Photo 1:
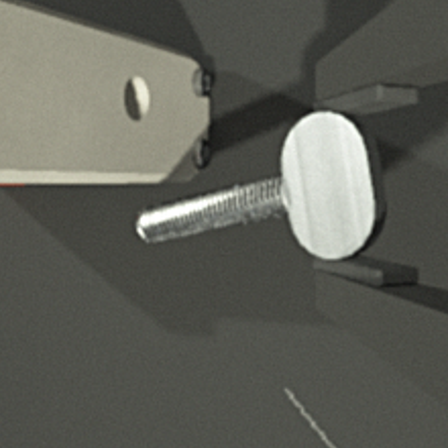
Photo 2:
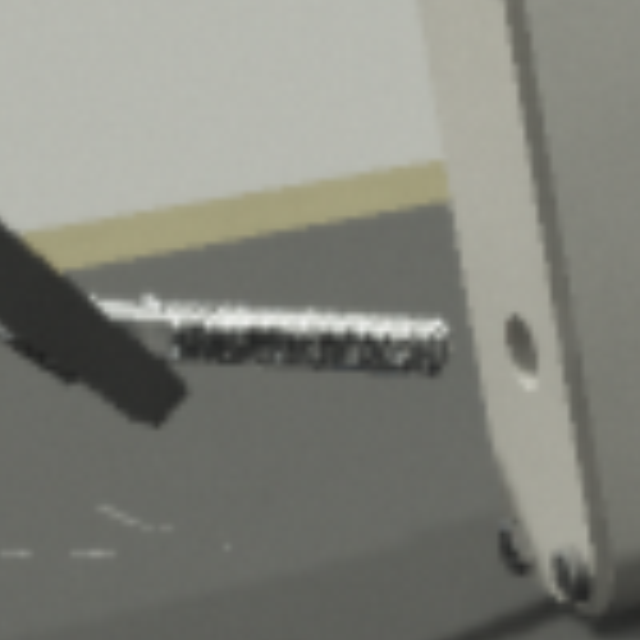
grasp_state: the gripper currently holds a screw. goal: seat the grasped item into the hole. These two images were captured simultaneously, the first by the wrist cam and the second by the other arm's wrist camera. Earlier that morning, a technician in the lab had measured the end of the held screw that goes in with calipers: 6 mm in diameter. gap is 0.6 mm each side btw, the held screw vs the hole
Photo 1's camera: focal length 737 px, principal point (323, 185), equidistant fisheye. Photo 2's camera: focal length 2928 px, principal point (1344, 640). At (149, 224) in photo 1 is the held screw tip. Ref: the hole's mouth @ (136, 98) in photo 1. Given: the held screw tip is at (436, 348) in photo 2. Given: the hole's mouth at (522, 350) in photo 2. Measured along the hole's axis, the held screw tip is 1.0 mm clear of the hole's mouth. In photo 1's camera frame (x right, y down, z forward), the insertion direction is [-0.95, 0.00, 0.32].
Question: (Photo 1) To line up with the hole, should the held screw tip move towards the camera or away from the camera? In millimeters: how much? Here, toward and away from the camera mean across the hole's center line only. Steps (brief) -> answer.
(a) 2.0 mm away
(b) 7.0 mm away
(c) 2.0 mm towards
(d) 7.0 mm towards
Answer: Photo 1: tip at (149, 224), hole at (136, 98)
Photo 2: tip at (436, 348), hole at (522, 350)
Let g be the gap along the axis, d the offset away from photo 1's camera, and s the offset downward in photo 1
s ≈ 20.7 mm
In photo 1 it looks 0.7 mm out along the axis: 0.84 g + 0.54 d - 0.05 s = 0.7
In photo 2 it looks -2.0 mm across the axis (down is positive): 0.98 d - 0.19 s = -2.0
Solving: g = 0.8 mm, d = 2.0 mm
Final answer: c

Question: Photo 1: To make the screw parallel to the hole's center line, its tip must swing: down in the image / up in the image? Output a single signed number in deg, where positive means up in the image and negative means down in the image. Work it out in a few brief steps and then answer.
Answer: Tip at (149, 224)
30 mm back along its center line: (290, 194)
If it were straight, that would be at (321, 228)
The difference has a component of 38.1 px up in the image
At about 6.91 px/mm, that's 38.1 / 6.91 = 5.5 mm
Its rear end leans asin(5.5 / 30) = 11° that way, so its tip points down in the image
Final answer: 11

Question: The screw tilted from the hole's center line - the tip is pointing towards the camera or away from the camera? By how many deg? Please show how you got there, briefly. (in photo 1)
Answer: If it were straight, the screw would be seen about 58° from end-on
It's seen about 42° from end-on
Its rear end leans 58 - 42 = 16° towards the camera, so its tip points away from the camera
Final answer: 16° away

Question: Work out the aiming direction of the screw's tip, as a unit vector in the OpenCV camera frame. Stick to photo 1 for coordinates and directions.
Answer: [-0.81, 0.17, 0.56]

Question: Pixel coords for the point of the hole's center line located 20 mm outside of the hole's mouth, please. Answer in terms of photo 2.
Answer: (320, 393)

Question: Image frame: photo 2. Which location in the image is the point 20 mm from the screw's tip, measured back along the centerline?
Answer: (253, 335)

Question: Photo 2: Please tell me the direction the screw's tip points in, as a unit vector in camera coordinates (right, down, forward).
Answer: [0.66, -0.02, 0.76]

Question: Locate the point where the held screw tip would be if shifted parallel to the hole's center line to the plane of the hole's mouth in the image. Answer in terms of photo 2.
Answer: (445, 346)

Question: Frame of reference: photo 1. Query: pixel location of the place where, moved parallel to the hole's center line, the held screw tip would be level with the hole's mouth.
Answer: (144, 224)
